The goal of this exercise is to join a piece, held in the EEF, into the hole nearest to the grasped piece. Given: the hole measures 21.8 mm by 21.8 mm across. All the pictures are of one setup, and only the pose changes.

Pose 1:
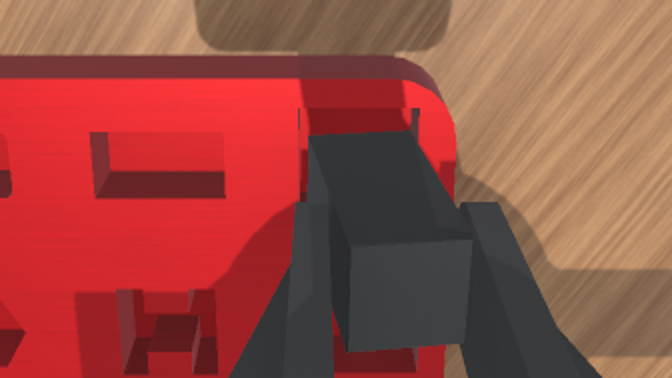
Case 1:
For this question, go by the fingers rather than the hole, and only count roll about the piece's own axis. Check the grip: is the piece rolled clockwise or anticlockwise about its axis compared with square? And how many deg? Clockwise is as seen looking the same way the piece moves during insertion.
0°

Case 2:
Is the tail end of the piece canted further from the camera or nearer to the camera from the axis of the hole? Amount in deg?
further, 7°

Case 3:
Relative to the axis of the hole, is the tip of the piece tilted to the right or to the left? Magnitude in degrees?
left, 8°

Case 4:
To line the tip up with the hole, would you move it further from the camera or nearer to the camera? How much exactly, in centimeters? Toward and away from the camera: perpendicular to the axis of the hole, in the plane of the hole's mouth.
further, 0.1 cm
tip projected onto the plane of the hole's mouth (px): [355, 161]

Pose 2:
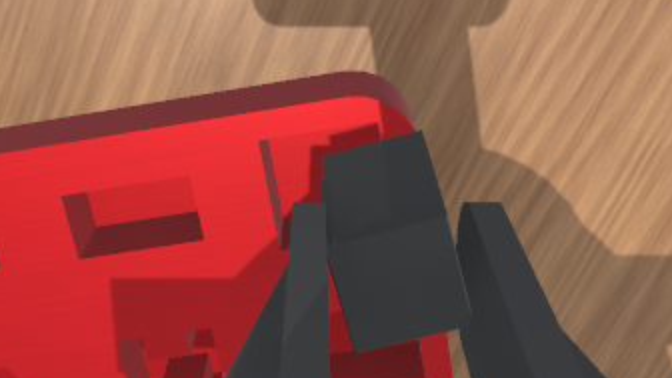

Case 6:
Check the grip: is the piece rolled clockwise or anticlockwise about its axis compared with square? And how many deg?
anticlockwise, 16°

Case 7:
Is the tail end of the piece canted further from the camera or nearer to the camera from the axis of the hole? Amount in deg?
0°

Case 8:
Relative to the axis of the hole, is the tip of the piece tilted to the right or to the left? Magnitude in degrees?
0°

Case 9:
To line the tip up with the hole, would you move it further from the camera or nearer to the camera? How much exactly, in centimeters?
further, 0.1 cm
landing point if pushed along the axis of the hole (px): [382, 175]
